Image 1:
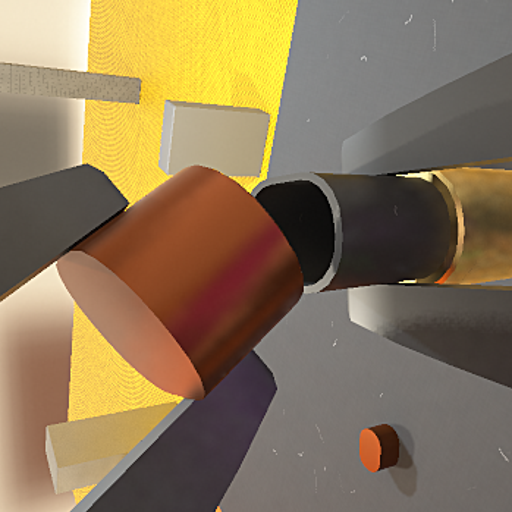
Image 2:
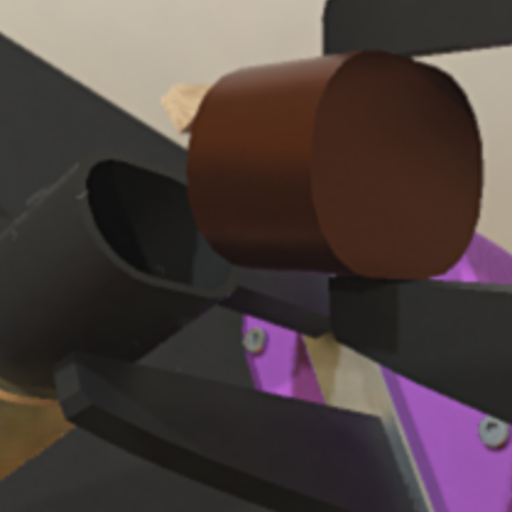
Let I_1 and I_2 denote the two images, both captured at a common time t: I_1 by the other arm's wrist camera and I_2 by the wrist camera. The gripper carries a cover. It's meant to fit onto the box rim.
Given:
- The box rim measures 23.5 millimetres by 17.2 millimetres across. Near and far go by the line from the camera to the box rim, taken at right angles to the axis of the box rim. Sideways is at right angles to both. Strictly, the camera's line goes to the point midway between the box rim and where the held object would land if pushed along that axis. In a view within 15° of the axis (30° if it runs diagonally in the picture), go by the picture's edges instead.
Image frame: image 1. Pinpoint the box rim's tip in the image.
(287, 233)
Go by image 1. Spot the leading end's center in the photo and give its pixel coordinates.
(225, 242)
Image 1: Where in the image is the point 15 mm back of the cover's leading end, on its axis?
(132, 321)
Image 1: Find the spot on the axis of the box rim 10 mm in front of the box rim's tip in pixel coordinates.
(229, 236)
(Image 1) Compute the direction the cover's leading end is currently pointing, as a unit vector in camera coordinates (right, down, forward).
[0.64, -0.59, 0.49]
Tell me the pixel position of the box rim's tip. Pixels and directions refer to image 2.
(162, 224)
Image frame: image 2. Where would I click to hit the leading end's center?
(281, 171)
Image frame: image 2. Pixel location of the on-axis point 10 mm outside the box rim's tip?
(224, 173)
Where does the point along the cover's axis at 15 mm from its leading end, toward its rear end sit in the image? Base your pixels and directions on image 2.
(396, 168)
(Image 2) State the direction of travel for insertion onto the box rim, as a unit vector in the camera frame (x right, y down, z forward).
[-0.68, 0.55, 0.48]
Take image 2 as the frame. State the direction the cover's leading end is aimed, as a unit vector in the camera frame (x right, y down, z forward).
[-0.70, 0.01, 0.71]
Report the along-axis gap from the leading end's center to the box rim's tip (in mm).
13.7 mm
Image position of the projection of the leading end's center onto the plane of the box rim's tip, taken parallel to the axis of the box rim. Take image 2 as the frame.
(196, 238)
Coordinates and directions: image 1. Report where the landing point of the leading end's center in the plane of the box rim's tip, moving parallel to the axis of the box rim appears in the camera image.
(308, 238)
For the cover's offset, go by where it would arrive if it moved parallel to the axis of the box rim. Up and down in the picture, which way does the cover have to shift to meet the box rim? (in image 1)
Up
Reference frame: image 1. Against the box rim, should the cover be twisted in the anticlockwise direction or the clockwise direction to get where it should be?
clockwise
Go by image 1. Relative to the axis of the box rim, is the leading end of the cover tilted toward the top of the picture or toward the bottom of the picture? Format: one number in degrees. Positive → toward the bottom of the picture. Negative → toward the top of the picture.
-34
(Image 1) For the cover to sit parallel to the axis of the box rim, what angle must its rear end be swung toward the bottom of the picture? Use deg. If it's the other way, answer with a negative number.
-34
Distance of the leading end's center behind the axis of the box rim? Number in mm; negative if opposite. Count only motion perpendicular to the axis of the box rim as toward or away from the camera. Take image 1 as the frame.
-4.9
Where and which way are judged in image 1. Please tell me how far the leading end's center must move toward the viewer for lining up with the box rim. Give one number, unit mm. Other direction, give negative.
-4.9
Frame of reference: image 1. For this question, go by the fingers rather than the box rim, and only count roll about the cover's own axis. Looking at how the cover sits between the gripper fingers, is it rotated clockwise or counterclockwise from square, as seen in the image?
Clockwise
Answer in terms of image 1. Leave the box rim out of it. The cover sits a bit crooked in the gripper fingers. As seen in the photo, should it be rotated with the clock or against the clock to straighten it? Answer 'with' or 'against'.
against
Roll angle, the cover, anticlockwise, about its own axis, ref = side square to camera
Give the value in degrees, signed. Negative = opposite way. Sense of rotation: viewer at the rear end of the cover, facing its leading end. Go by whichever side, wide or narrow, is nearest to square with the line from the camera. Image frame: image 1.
-10
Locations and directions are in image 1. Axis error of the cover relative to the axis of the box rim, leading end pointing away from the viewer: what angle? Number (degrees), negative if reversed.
-2
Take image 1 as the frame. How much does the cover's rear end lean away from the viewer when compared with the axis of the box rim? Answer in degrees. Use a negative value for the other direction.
2
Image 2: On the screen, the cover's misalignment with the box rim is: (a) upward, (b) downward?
(b) downward
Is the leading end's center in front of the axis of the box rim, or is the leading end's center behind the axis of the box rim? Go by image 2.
behind
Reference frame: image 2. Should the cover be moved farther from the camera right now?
No
